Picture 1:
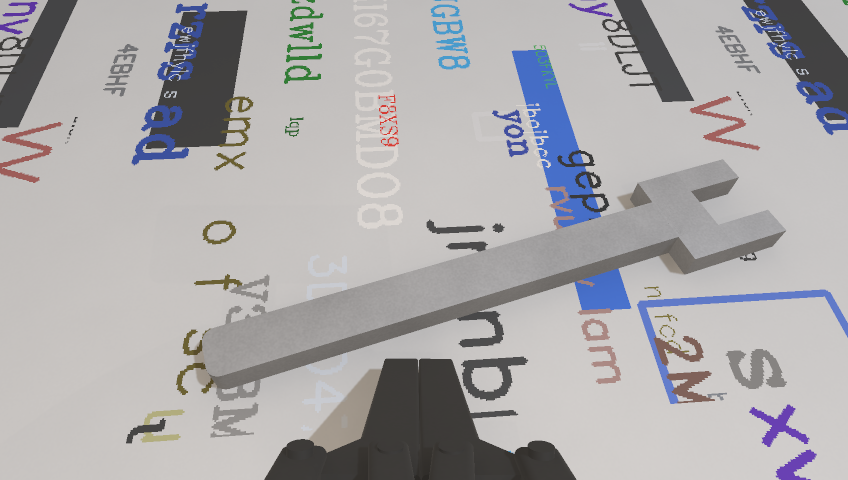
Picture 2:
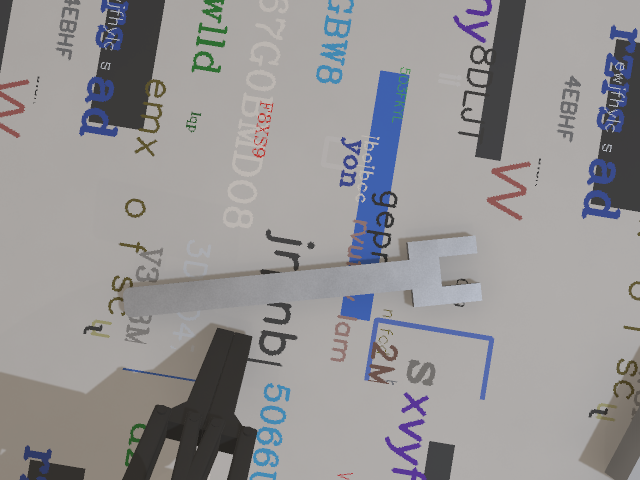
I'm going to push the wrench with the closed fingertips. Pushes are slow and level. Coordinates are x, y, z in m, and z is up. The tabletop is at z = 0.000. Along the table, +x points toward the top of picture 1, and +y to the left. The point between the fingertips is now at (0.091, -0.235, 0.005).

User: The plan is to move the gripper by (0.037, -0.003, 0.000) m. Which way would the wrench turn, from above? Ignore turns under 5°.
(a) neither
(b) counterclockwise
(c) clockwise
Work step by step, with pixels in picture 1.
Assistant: The push goes from (418, 381) to (428, 268).
In picture 1, it goes mostly up.
The center of mass is at (530, 266).
The push's line passes left of the center of mass.
Pushing up, left of the center of mass, turns it clockwise.
Answer: c

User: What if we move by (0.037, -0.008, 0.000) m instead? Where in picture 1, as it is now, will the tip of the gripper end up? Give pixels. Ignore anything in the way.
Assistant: (443, 267)

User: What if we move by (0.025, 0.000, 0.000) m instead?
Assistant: (418, 302)
